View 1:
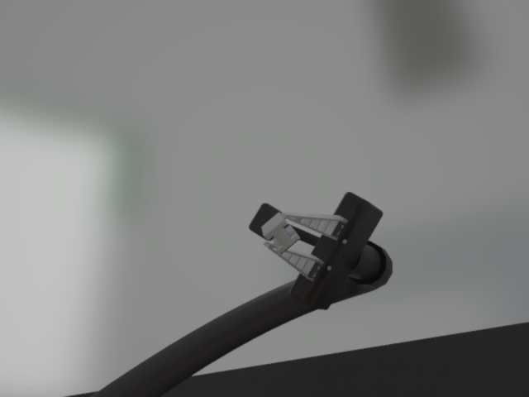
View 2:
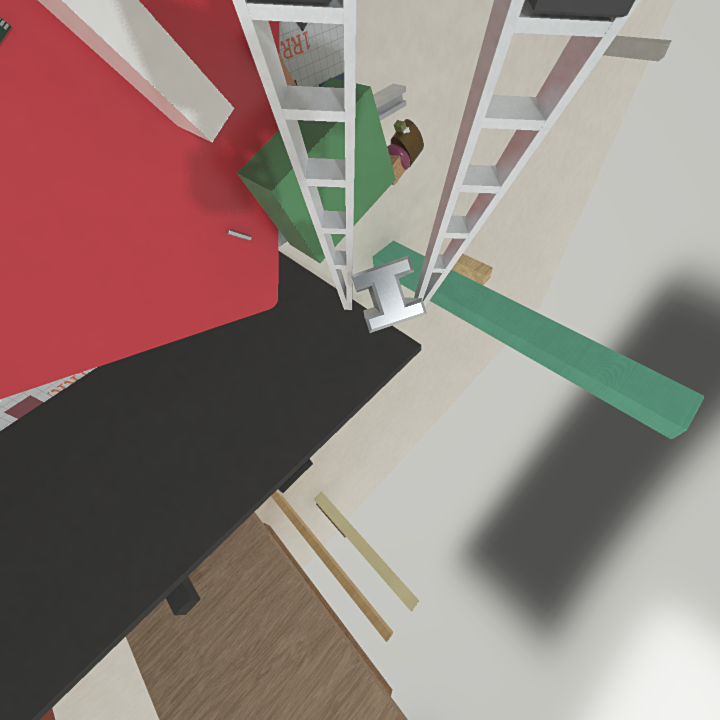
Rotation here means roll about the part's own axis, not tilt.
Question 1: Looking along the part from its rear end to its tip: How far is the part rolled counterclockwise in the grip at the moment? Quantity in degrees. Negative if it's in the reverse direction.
+20
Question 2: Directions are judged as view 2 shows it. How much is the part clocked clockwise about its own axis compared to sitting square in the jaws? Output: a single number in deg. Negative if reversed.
-20
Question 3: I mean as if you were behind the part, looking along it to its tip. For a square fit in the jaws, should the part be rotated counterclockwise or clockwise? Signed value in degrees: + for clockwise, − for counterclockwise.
+20
